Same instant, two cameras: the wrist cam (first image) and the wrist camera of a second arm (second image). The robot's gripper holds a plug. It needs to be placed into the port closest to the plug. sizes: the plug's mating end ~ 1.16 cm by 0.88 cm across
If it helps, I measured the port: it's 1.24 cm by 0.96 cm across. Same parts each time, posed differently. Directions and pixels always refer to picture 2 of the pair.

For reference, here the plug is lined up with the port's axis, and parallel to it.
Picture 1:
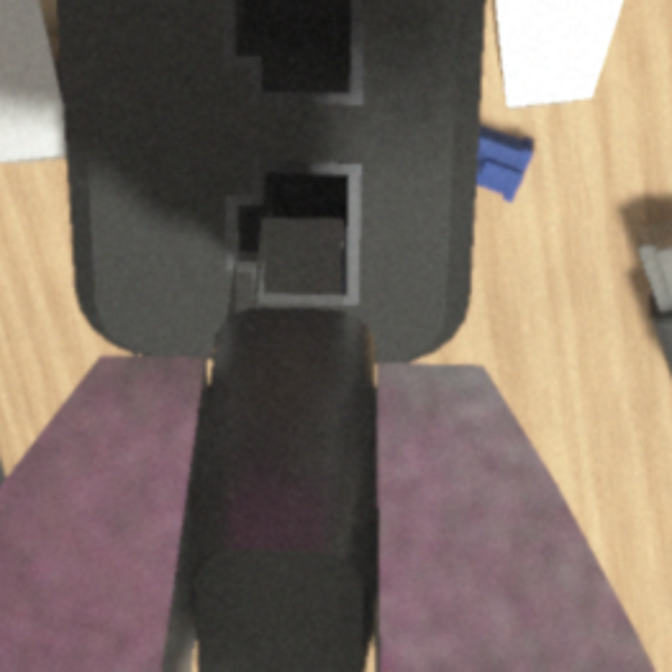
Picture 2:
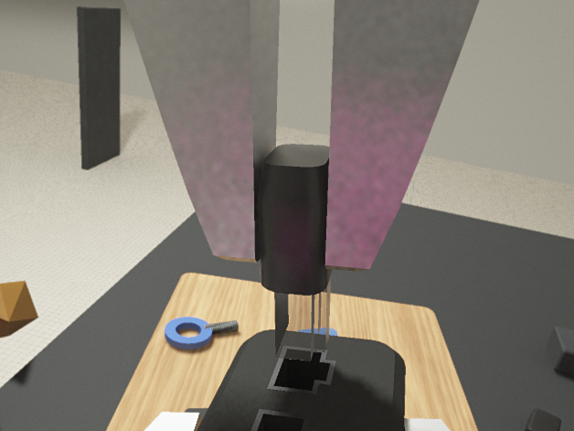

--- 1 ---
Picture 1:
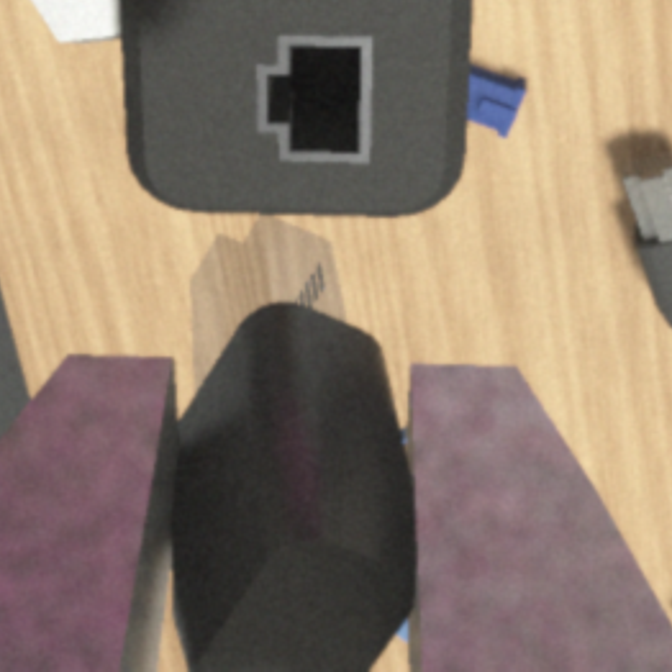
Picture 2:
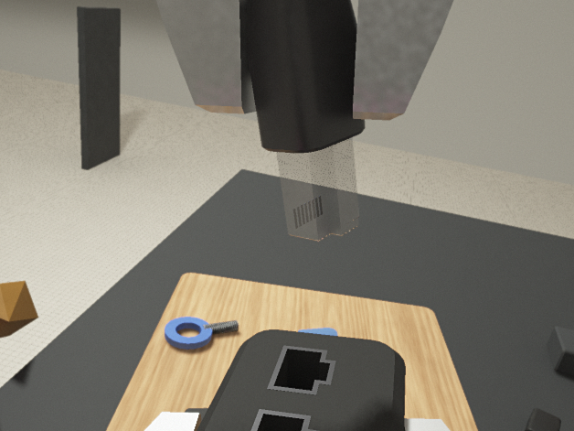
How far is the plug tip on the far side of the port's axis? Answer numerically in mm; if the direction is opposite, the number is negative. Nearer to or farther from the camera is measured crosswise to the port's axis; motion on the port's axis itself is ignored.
-0.6
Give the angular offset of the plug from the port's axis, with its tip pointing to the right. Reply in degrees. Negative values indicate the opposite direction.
7
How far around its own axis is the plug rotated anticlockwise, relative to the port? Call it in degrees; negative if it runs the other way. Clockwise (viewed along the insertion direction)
-29
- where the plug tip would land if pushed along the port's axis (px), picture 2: (320, 371)
